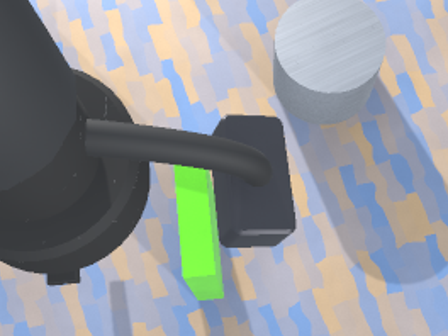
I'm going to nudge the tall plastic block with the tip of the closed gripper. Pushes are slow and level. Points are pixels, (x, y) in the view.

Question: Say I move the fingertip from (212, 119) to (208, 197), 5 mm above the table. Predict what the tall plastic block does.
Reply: It slides along with almost no turn.
